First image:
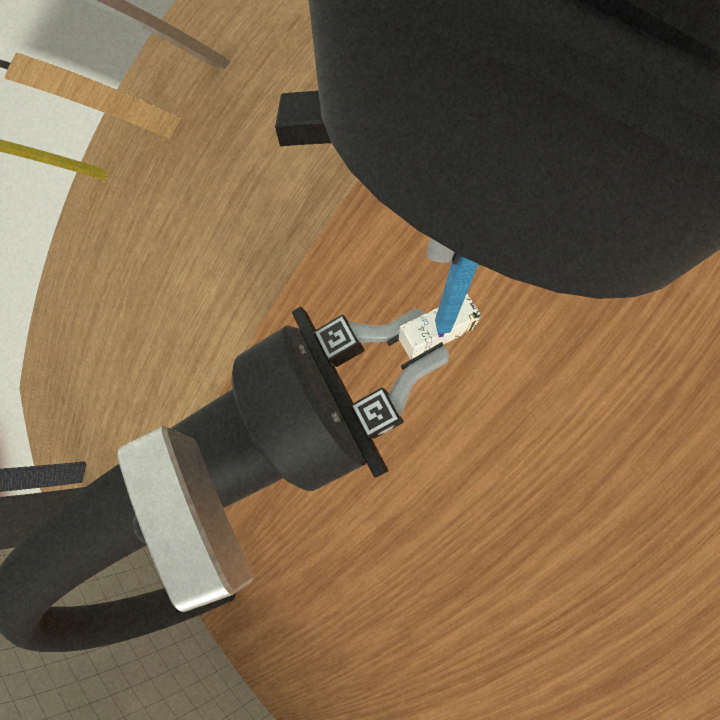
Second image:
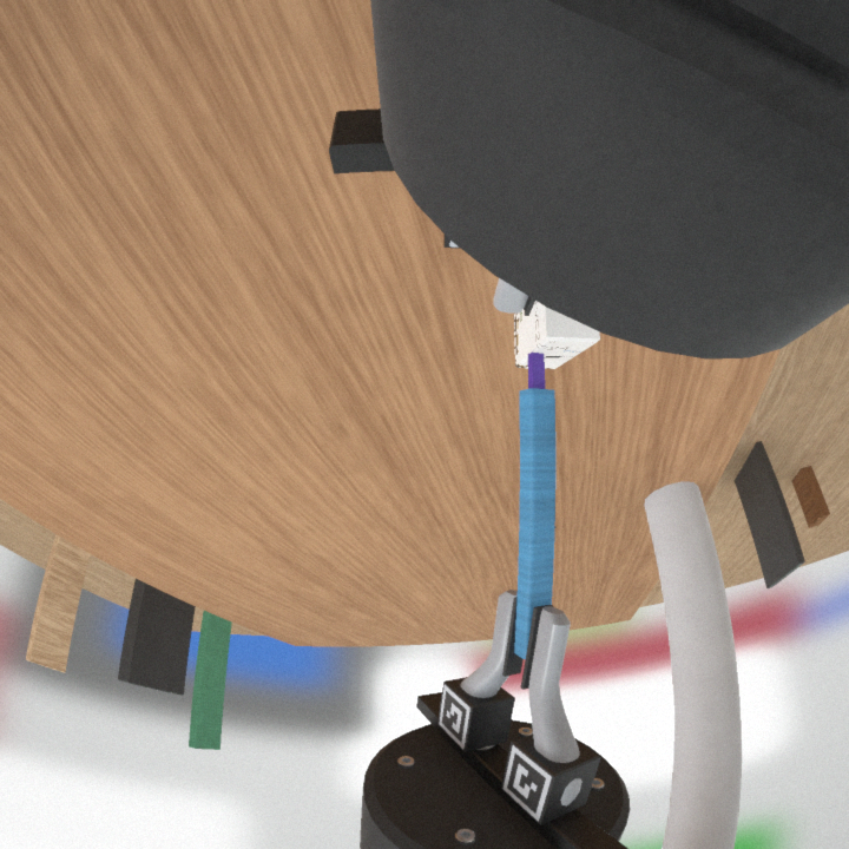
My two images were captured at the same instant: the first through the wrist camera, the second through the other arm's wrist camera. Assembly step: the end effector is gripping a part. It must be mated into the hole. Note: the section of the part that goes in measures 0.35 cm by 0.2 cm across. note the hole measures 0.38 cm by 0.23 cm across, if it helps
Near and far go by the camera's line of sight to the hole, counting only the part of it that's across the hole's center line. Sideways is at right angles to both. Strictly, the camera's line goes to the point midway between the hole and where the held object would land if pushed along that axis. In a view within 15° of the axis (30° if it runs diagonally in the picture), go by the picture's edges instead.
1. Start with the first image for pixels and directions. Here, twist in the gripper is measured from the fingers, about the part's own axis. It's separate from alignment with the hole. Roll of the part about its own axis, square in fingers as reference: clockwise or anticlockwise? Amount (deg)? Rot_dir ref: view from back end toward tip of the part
Can't tell exactly from this view: probably between 19 deg clockwise and 15 deg anticlockwise. A closer look or another angle would help.
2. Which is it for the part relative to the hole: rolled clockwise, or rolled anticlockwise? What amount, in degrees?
Can't tell exactly from this view: probably between 40 deg clockwise and 7 deg clockwise. A closer look or another angle would help.
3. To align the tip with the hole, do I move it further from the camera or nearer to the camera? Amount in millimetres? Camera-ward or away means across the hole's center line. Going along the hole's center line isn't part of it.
Further, 7.0 mm
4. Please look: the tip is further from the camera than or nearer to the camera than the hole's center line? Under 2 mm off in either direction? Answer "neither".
Nearer
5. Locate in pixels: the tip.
[440, 333]
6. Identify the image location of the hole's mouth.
[442, 319]
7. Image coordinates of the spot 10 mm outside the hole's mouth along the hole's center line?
[445, 309]
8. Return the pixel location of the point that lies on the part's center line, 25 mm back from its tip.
[449, 308]
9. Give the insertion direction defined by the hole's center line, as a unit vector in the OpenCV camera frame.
[0.05, 0.32, 0.95]
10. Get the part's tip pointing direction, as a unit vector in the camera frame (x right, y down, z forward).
[0.05, 0.32, 0.95]
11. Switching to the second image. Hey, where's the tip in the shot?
[535, 353]
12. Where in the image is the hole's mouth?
[552, 357]
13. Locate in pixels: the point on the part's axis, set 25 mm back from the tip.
[537, 456]
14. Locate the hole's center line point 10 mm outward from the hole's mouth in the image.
[554, 395]
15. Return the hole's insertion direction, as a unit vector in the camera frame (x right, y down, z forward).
[0.00, -1.00, 0.05]
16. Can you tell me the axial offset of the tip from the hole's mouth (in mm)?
0.2 mm
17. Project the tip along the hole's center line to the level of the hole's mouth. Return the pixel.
[535, 352]
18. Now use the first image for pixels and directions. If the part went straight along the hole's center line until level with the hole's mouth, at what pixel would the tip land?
[440, 333]
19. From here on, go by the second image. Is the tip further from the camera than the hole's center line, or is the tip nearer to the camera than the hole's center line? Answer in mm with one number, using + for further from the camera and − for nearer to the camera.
-5.7
